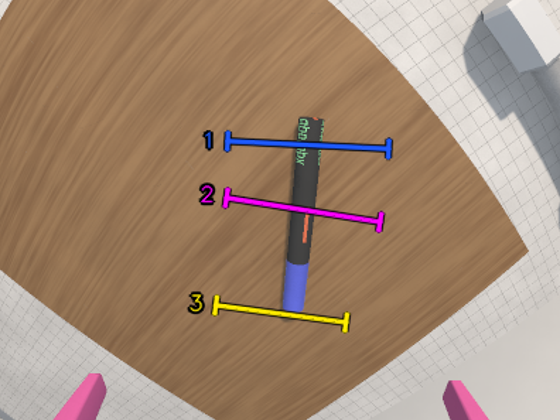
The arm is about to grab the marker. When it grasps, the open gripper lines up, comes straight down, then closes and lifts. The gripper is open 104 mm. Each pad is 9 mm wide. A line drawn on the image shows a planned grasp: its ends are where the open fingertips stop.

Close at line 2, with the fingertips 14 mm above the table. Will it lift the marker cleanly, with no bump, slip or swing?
No.
